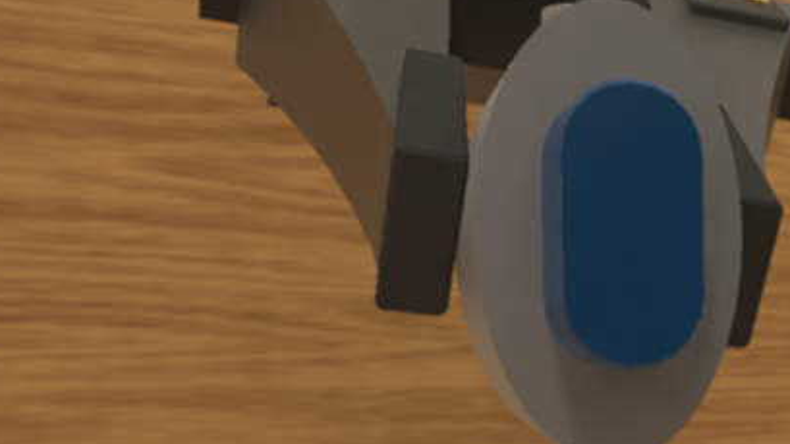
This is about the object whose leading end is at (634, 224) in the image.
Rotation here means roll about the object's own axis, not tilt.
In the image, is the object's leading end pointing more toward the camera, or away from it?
toward

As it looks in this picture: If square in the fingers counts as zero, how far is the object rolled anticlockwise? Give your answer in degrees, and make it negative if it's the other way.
7

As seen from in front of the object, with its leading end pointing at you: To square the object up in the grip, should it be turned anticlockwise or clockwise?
clockwise

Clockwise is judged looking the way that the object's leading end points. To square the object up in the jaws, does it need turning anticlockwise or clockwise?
anticlockwise

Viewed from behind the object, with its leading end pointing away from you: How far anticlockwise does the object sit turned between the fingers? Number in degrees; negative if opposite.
-7
